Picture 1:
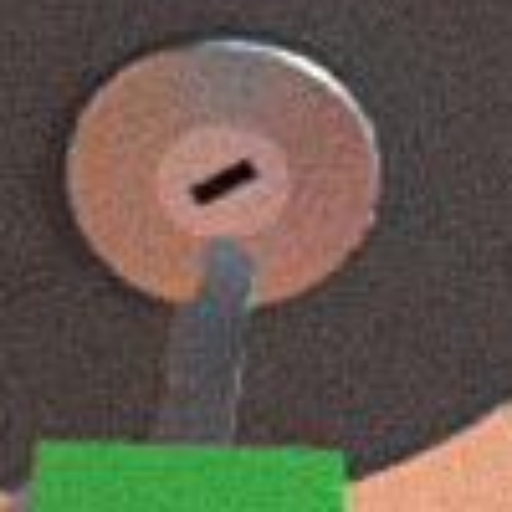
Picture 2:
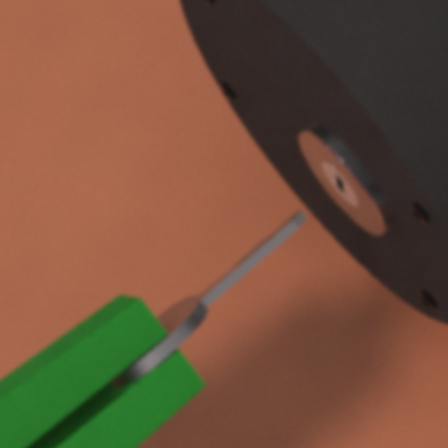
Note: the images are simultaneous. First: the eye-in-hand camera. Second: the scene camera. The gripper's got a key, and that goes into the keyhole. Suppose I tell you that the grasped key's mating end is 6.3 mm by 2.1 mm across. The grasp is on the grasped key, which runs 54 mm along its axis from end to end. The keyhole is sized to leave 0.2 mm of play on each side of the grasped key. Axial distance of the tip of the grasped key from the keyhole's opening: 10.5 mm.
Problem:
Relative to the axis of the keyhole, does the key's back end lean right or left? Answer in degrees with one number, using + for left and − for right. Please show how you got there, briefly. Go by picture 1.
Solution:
Tip at (222, 244)
20 mm back along its center line: (196, 391)
If it were straight, that would be at (220, 381)
The difference has a component of 24.1 px left
At about 12.63 px/mm, that's 24.1 / 12.63 = 1.9 mm
Its back end leans asin(1.9 / 20) = 5° that way, so its tip points right
Answer: 5

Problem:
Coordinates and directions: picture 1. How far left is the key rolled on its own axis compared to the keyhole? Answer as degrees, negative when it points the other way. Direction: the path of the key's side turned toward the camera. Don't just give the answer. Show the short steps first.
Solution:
Across its tip, its midline runs from (211, 244) to (233, 245)
Matched to the keyhole, that would run from (213, 248) to (231, 240)
So it's rolled about 33° right
Answer: -33

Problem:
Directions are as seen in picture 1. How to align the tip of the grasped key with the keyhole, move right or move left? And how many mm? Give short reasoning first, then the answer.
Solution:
Tip at (222, 244), keyhole at (222, 182)
Gap along the axis ≈ 10.5 mm
Pushed straight in, it lands at (222, 182)
Its miss has a component of 0.0 px left
Scale that way ≈ 10.97 px/mm
Offset = 0.0 / 10.97 = 0.0 mm
Answer: 0.0 mm

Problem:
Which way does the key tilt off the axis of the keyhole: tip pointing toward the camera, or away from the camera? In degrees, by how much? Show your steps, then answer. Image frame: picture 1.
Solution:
If it were straight, the key would be seen about 33° from end-on
It's seen about 36° from end-on
Its back end leans 36 - 33 = 3° away from the camera, so its tip points toward the camera
Answer: toward, 3 degrees

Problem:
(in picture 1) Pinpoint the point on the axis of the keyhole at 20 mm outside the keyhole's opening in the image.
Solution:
(221, 306)

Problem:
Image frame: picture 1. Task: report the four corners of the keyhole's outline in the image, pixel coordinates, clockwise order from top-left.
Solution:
(184, 188), (247, 156), (261, 176), (199, 208)

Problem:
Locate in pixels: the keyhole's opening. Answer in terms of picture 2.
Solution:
(340, 184)

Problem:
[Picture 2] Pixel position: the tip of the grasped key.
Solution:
(303, 214)

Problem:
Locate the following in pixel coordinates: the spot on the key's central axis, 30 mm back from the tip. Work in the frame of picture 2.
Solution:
(196, 306)

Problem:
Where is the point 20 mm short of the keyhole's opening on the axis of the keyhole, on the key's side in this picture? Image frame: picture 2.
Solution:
(269, 241)

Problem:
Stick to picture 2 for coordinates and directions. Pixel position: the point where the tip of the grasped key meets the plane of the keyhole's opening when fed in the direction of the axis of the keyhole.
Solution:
(340, 184)

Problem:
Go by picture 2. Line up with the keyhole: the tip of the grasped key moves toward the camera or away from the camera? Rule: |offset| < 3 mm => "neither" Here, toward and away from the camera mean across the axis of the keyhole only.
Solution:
neither

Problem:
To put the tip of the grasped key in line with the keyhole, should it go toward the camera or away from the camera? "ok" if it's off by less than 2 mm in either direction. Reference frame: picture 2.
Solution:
ok
